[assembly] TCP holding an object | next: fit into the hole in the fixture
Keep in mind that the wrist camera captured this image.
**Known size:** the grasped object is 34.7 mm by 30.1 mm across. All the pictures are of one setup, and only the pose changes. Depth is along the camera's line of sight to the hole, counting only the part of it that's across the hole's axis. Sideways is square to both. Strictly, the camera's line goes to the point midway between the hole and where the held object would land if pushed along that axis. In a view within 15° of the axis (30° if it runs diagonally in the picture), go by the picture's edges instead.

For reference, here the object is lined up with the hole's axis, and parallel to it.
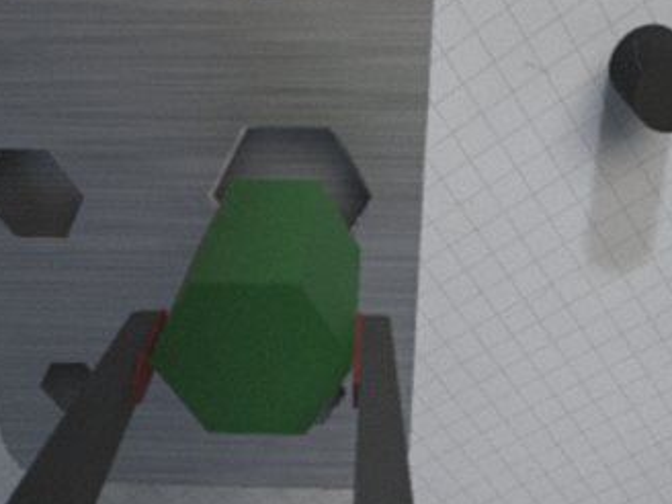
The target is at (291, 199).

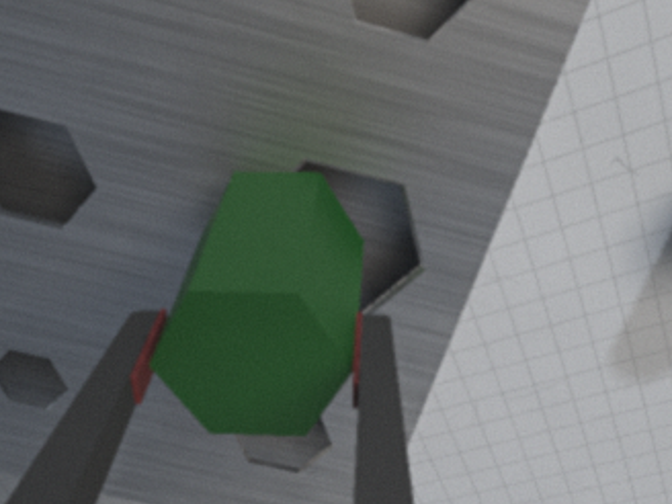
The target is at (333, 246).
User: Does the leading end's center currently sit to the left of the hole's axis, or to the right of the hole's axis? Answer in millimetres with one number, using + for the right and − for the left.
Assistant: -11.0
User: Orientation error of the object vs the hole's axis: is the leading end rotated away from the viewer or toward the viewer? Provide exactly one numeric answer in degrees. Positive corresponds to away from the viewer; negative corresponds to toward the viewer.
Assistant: 0
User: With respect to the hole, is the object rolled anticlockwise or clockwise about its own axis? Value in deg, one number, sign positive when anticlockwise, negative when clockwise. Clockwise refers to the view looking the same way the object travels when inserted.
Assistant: 15

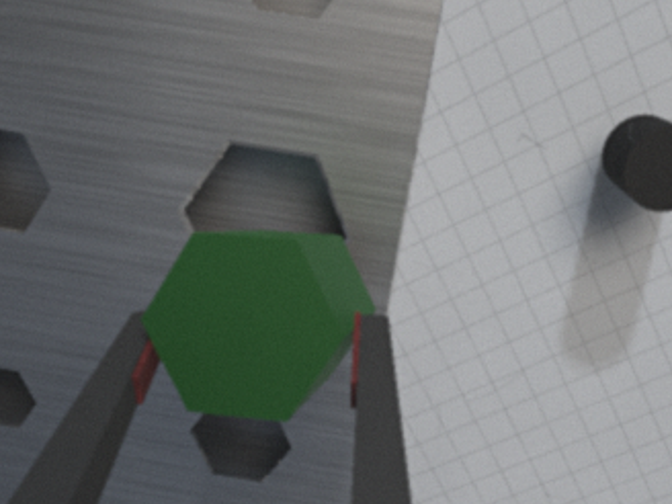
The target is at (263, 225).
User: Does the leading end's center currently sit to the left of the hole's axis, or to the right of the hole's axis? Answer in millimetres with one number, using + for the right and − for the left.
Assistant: 9.8
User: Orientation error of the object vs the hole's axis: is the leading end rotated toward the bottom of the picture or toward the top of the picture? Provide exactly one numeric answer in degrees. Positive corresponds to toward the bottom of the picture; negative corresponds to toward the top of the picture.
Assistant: 12
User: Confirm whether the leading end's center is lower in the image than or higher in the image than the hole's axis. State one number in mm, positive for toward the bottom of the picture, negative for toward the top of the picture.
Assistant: 13.4
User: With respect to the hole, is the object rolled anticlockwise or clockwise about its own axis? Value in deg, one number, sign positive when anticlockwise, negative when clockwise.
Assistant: 6

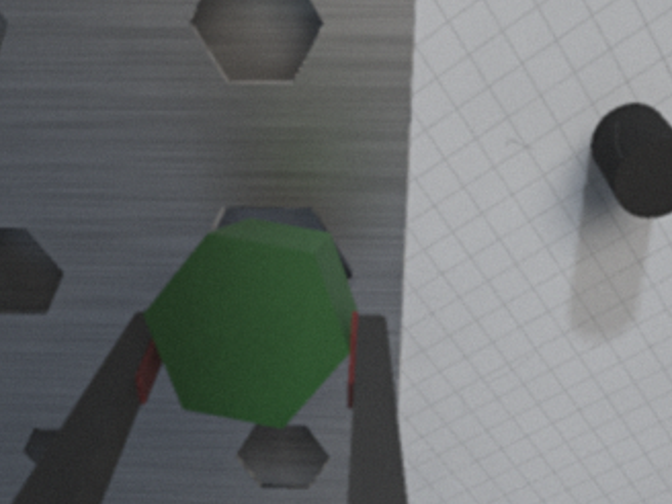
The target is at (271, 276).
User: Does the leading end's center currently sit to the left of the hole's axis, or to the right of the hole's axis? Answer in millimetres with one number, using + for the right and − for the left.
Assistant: 2.5
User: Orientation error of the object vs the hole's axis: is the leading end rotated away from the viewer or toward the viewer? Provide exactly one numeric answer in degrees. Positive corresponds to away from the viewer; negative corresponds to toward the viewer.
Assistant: 20
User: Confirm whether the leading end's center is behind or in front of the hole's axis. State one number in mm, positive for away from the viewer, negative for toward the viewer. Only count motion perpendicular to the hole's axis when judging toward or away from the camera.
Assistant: -5.4
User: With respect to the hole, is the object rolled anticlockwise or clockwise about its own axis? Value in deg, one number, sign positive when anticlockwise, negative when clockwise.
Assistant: -10

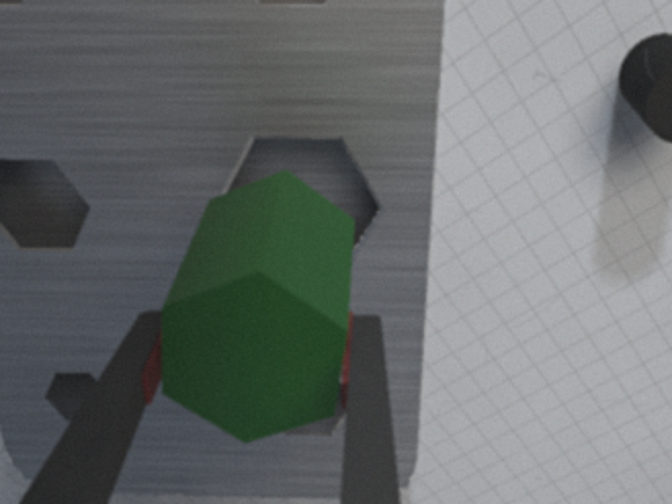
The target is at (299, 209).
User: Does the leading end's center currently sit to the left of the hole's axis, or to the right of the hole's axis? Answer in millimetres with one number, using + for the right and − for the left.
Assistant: -2.6
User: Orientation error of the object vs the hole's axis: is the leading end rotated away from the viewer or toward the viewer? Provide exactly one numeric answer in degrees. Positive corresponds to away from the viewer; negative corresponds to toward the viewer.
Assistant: 0
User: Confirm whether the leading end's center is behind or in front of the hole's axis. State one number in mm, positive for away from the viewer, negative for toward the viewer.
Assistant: -0.9
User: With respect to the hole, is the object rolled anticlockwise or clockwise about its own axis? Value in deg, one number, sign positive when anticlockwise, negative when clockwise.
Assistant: 22

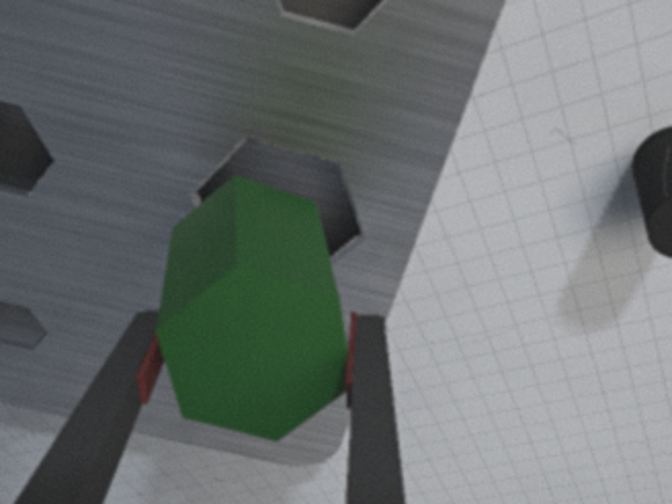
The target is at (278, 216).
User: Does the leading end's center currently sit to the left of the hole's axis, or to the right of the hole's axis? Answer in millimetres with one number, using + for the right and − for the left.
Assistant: -3.4
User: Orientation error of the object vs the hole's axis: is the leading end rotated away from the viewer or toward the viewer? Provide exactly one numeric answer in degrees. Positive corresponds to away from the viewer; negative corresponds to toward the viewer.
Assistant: 18
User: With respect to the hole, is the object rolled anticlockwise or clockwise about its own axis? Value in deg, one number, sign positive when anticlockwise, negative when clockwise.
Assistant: -9

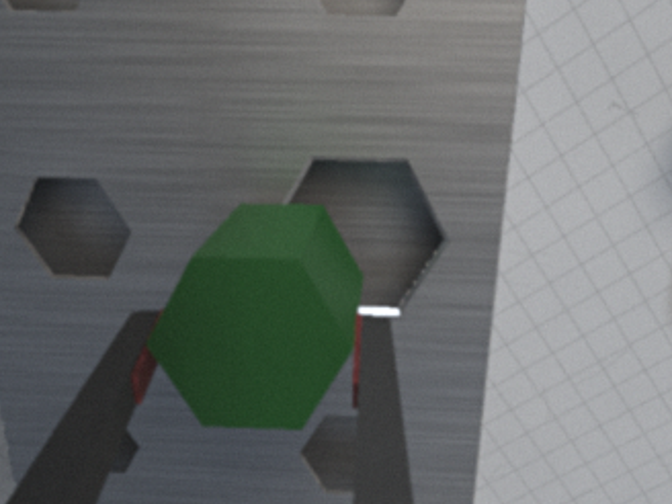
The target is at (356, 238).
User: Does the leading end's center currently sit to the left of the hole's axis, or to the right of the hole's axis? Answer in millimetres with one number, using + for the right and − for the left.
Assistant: -13.3
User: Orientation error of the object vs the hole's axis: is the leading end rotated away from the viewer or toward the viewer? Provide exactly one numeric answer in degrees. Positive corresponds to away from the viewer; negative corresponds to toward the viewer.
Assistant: 4
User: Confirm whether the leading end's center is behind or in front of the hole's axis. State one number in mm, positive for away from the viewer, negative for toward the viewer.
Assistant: 9.6
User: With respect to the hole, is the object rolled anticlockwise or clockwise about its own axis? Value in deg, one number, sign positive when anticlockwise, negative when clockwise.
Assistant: 1

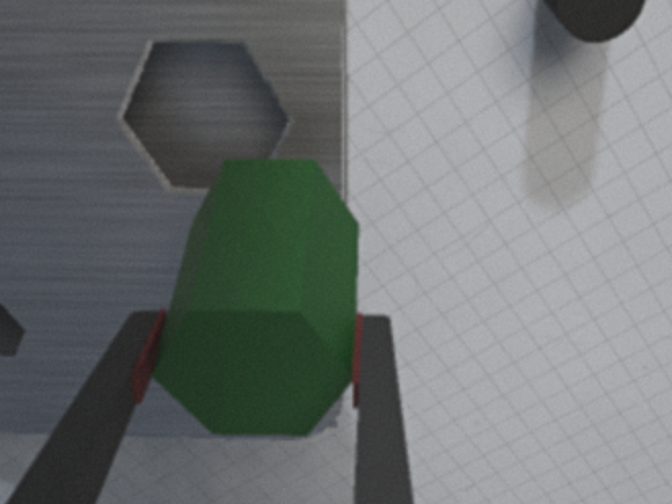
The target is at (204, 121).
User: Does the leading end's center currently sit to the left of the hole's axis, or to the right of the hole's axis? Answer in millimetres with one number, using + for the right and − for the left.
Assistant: 22.0
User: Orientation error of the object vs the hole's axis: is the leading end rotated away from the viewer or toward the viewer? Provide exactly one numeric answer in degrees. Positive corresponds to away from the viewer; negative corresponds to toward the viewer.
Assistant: -10
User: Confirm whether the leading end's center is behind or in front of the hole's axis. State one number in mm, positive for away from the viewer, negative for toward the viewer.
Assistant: 3.4
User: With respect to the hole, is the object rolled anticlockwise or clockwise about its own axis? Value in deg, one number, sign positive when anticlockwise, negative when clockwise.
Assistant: 0
